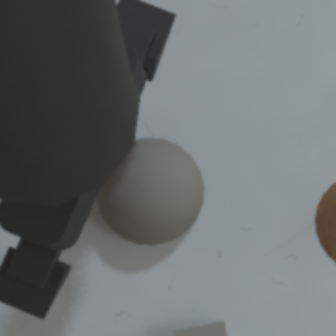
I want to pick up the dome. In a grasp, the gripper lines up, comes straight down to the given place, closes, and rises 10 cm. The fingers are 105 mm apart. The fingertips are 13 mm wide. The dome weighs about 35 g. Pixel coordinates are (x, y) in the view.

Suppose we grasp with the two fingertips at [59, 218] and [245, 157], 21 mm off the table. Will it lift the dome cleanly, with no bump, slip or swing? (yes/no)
no
